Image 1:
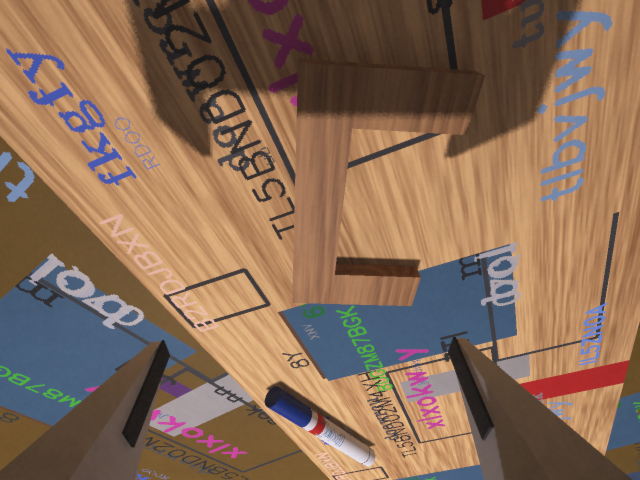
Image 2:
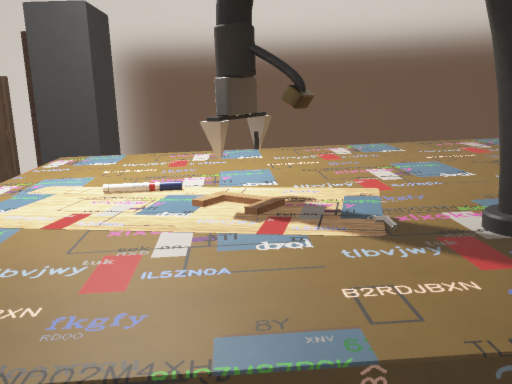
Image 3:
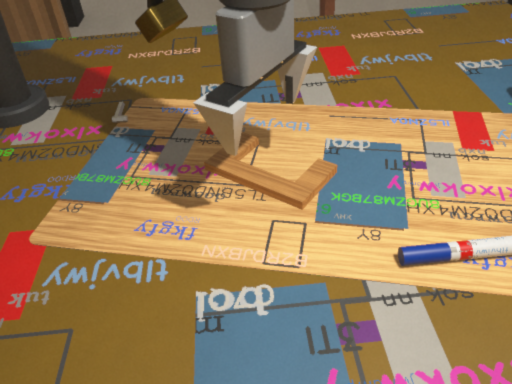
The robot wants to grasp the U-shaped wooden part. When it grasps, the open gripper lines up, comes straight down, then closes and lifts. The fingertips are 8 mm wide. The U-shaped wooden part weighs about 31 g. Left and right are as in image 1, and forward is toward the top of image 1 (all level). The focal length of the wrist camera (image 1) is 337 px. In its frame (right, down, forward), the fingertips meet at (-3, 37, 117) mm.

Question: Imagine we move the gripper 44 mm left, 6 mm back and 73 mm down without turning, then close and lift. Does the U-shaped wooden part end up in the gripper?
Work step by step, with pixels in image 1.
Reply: Open fingertips: (133, 239) and (319, 238)
Their height above the table: 4 mm
Way in: a finger hits the U-shaped wooden part at (321, 251).
Answer: No

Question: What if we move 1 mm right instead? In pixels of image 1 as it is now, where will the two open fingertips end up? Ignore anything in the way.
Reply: (169, 347) and (452, 344)

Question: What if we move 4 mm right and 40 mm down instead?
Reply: (207, 270) and (428, 269)
